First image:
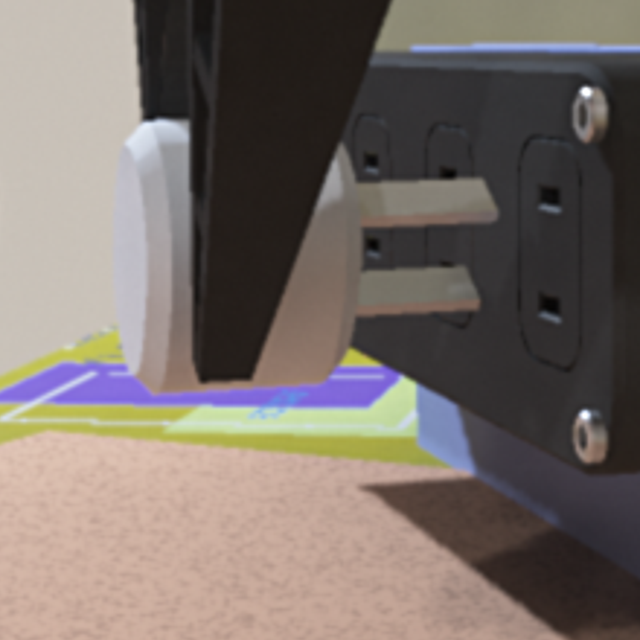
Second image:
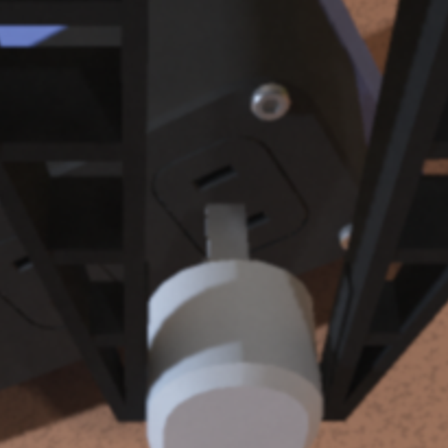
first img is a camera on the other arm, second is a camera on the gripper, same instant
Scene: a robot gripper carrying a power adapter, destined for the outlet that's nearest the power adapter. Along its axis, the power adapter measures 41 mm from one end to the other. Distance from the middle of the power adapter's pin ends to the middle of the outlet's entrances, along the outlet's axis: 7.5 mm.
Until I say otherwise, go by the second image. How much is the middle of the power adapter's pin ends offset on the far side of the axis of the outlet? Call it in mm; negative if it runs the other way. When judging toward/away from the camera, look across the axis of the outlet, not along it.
-0.4

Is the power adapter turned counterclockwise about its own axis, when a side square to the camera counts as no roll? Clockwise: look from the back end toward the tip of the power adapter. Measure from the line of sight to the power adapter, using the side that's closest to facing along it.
No

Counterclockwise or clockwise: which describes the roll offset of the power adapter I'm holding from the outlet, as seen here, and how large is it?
Clockwise, 31.6°.

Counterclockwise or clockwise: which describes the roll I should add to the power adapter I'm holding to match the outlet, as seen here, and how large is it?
Counterclockwise, 31.6°.
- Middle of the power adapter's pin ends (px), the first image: (483, 244)
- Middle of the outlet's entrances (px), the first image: (548, 252)
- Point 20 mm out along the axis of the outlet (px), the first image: (383, 260)
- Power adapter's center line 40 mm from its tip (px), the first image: (142, 260)
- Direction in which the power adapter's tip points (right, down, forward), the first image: [0.97, -0.06, 0.24]
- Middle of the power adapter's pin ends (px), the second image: (222, 233)
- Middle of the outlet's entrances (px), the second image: (231, 201)
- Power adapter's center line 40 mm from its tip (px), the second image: (234, 429)
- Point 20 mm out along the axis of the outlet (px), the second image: (237, 290)
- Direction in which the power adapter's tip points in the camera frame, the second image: [0.00, -0.86, 0.50]
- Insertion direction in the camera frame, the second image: [0.00, -0.86, 0.50]
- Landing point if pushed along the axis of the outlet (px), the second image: (220, 200)
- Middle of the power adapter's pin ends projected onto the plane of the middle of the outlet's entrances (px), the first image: (544, 241)

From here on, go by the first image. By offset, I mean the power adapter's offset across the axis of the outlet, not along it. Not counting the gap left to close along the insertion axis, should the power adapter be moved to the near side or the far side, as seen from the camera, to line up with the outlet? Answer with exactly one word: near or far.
near

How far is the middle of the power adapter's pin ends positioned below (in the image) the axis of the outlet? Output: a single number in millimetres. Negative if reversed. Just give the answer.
-1.3

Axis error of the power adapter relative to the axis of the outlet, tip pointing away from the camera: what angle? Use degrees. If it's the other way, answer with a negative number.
0.0
